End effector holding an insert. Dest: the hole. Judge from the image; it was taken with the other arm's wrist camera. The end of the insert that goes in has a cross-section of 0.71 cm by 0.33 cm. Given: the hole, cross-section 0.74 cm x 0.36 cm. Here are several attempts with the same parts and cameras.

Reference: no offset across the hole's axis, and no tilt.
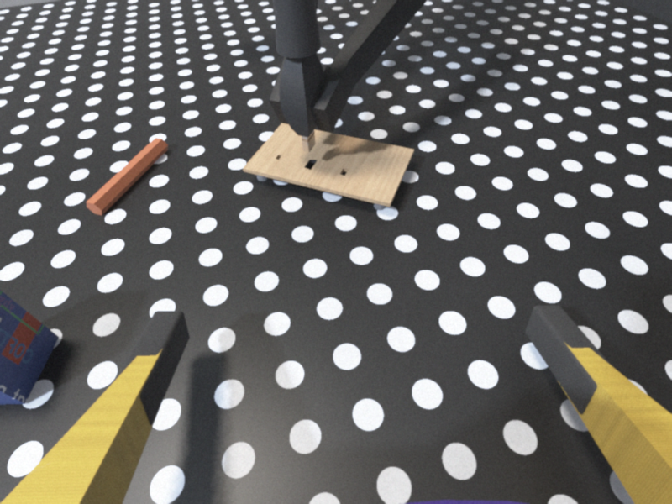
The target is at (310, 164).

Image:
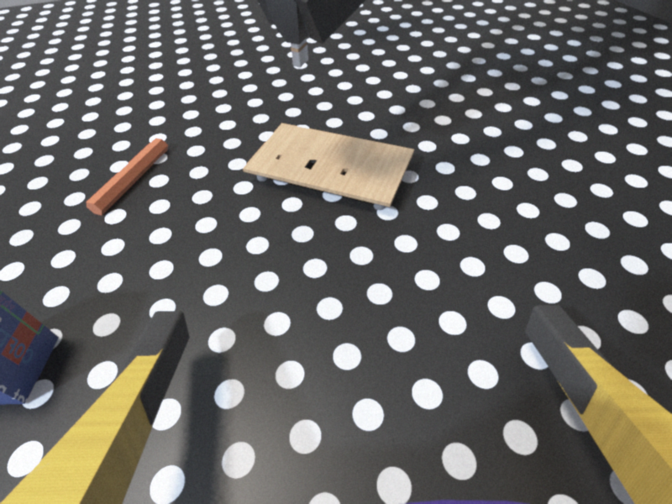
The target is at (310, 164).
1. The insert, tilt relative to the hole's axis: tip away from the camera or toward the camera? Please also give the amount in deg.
0.2° away
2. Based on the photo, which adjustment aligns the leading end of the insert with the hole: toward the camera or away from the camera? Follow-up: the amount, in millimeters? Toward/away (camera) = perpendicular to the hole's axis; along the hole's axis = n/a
0.0 mm
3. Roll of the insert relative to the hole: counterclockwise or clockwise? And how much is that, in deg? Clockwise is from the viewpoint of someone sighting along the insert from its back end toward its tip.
0.0°
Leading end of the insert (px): (300, 63)
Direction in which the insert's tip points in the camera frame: [0.03, 0.64, 0.77]

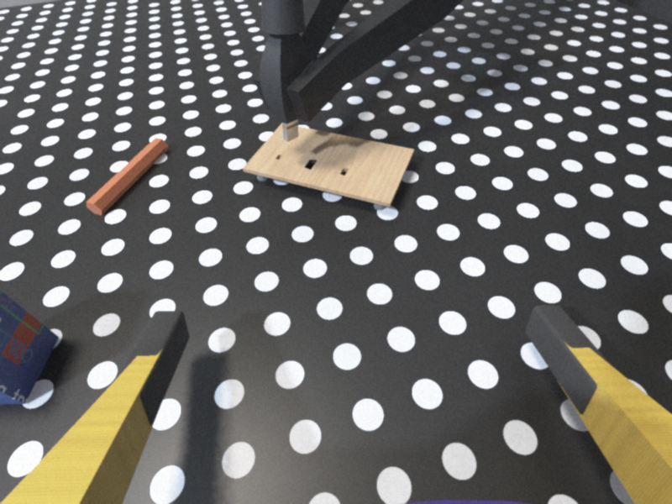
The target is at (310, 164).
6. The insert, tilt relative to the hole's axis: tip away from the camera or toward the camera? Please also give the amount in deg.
9.0° toward
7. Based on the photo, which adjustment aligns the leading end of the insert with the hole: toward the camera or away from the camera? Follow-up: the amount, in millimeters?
3.4 mm toward
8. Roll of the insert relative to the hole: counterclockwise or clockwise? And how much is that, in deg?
14.8° clockwise
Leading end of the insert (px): (290, 138)
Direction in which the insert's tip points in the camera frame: [-0.02, 0.76, 0.65]

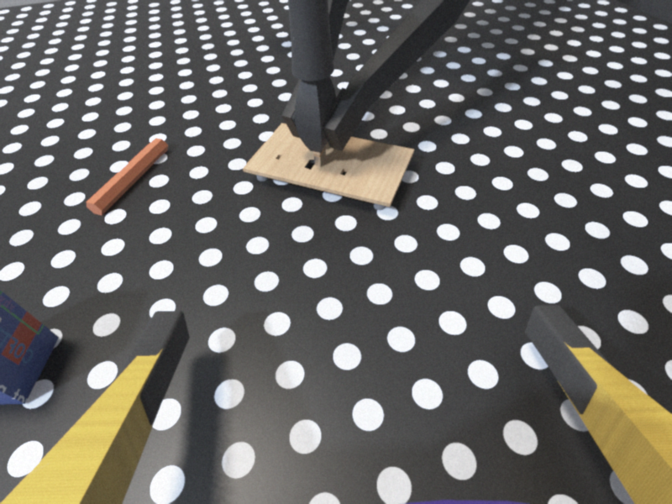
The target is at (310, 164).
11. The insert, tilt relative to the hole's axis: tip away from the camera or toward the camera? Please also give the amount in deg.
0.0°
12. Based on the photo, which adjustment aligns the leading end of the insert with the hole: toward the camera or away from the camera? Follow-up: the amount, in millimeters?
0.7 mm toward
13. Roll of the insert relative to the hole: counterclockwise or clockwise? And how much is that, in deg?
1.9° counterclockwise
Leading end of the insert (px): (320, 162)
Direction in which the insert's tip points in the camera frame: [0.03, 0.64, 0.77]

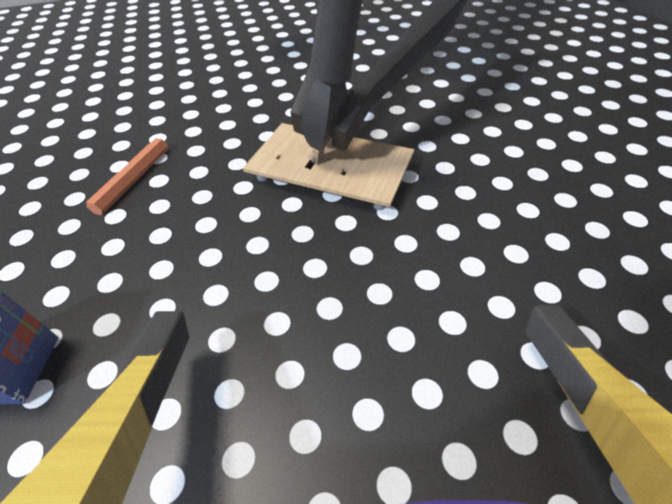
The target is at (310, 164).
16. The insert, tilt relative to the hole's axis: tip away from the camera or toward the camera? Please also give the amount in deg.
4.7° away
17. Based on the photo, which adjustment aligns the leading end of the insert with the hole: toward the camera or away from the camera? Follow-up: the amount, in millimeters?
2.0 mm toward
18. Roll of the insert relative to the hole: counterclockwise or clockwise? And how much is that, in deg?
4.7° clockwise
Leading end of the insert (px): (317, 158)
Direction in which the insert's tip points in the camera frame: [-0.16, 0.58, 0.79]

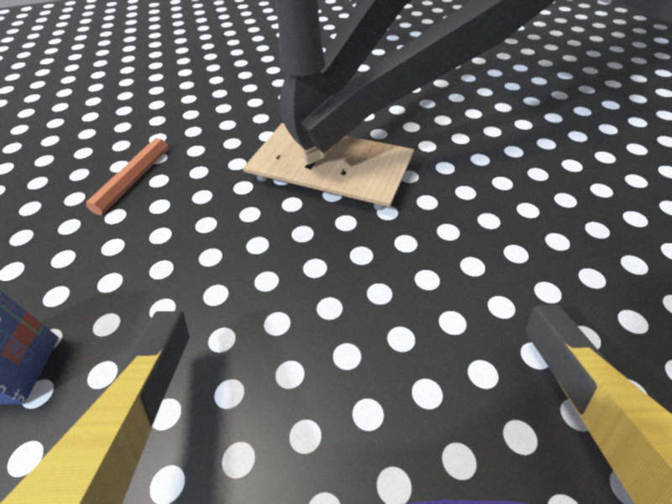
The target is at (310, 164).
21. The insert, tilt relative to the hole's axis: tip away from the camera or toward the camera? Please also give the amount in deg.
0.0°
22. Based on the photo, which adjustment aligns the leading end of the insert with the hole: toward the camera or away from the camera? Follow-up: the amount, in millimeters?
1.4 mm away
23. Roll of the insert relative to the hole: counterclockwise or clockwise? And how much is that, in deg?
32.2° clockwise
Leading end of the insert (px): (312, 160)
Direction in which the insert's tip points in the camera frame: [0.03, 0.64, 0.77]

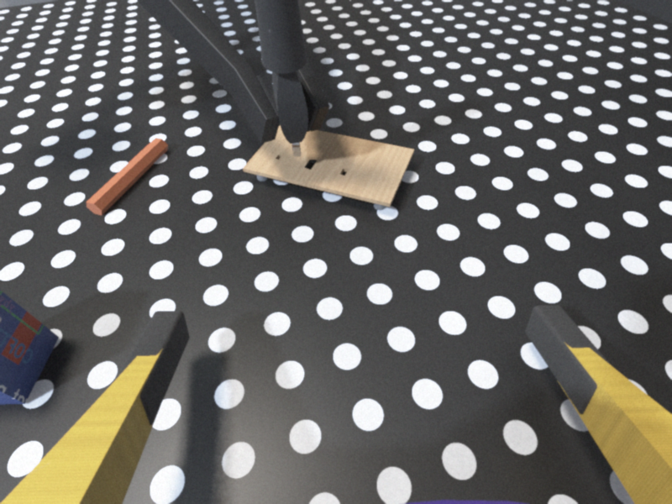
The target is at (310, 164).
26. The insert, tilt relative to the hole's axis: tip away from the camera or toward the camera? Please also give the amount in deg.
7.0° away
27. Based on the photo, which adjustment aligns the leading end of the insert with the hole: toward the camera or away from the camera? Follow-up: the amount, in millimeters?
0.4 mm away
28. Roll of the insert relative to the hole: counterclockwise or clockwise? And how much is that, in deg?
33.1° counterclockwise
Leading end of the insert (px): (296, 151)
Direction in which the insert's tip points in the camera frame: [0.01, 0.55, 0.84]
